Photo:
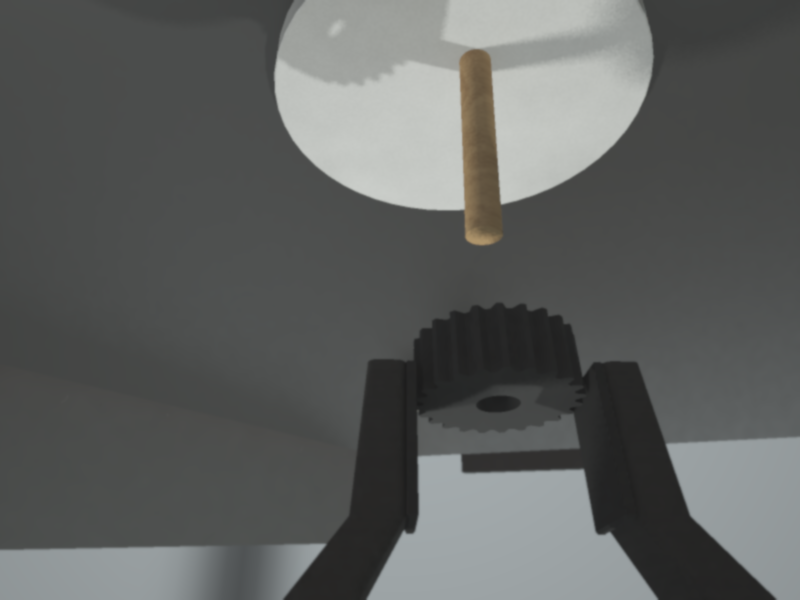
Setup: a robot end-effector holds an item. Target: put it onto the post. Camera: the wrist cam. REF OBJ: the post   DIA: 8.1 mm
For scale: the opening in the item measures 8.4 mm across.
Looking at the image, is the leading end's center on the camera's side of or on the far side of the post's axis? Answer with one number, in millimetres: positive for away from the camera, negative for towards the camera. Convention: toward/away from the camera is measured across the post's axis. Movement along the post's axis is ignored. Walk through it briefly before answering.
Leading end at [492, 345], post at [484, 235]
Gap along the axis ≈ 24.9 mm
Pushed straight on, it lands at [486, 237]
Its miss has a component of 2.1 px away from the camera
Scale that way ≈ 2.29 px/mm
Offset = 2.1 / 2.29 = 0.9 mm
Answer: 0.9

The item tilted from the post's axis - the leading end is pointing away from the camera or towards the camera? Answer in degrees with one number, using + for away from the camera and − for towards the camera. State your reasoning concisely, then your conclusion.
Leading end at [492, 345]
10 mm back along its center line: [496, 391]
If it were straight, that would be at [494, 394]
The difference has a component of 2.1 px towards the camera
At about 1.22 px/mm, that's 2.1 / 1.22 = 1.7 mm
Its back end leans asin(1.7 / 10) = 10° that way, so its leading end points away from the camera
Answer: 10

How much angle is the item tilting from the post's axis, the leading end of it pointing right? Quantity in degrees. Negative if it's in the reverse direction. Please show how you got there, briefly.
Leading end at [492, 345]
10 mm back along its center line: [496, 391]
If it were straight, that would be at [494, 394]
The difference has a component of 2.3 px right
At about 5.28 px/mm, that's 2.3 / 5.28 = 0.4 mm
Its back end leans asin(0.4 / 10) = 2° that way, so its leading end points left
Answer: -2
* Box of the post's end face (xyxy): [465, 226, 502, 244]
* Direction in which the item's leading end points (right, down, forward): [0.00, -0.84, 0.55]
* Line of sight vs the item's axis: 62 degrees
